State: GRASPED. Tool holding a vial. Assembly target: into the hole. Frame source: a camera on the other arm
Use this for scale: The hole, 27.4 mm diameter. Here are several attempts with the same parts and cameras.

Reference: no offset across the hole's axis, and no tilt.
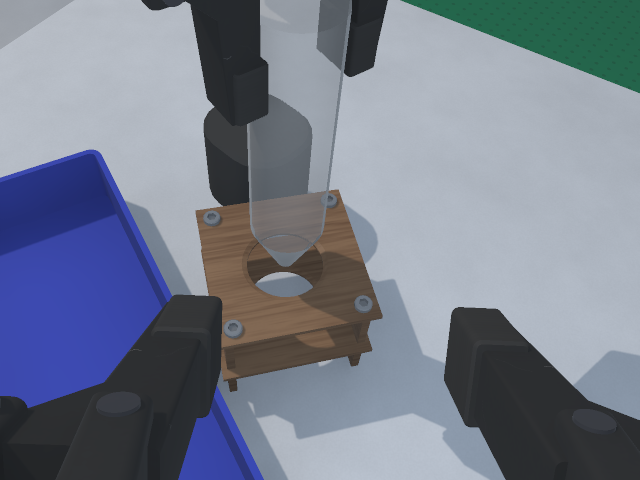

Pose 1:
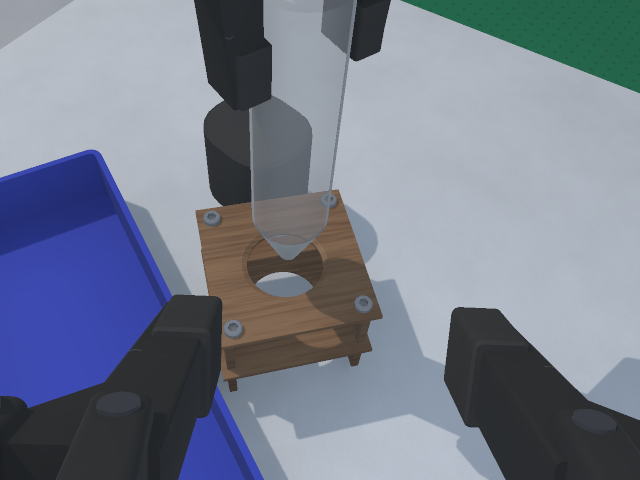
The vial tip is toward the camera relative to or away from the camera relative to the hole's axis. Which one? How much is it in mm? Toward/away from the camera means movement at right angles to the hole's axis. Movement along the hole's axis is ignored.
toward, 1 mm
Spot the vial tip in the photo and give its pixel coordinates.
[288, 252]
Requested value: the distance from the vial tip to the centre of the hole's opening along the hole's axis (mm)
8 mm

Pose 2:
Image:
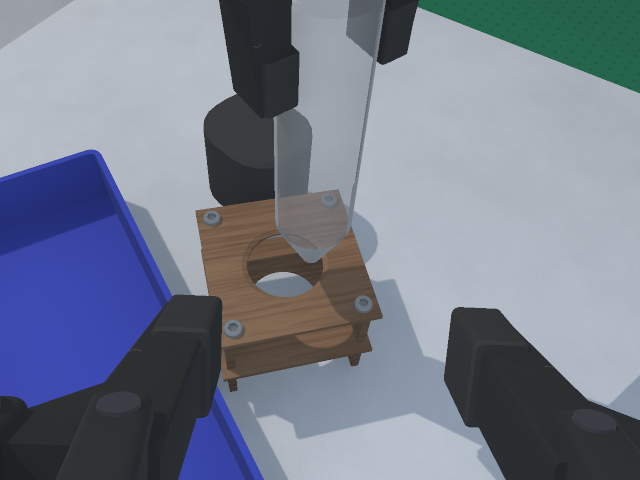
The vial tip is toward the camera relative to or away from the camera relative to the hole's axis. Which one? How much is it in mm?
toward, 3 mm
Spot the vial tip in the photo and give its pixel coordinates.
[310, 255]
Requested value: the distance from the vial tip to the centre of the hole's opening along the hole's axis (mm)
9 mm

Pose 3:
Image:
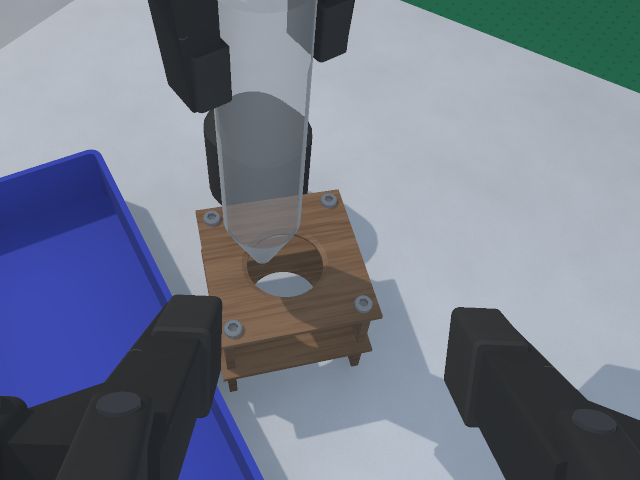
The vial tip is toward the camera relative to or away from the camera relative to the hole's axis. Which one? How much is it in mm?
toward, 3 mm
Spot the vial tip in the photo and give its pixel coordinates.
[262, 256]
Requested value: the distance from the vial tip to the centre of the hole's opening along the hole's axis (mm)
9 mm

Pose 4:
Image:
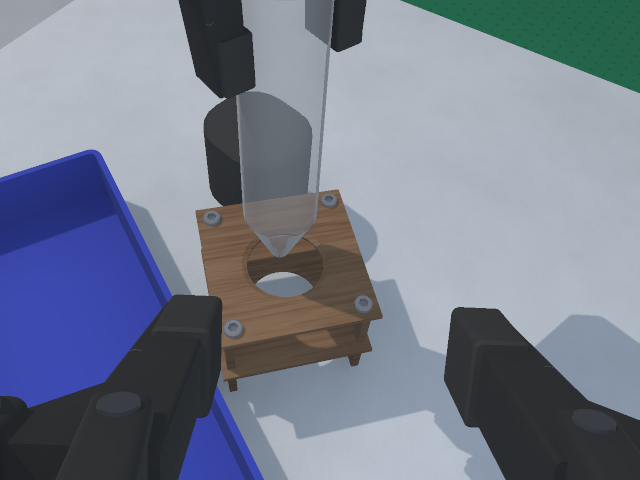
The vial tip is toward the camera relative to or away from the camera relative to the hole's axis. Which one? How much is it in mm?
away, 2 mm
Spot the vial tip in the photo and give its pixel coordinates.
[279, 250]
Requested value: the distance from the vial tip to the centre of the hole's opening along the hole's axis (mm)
4 mm
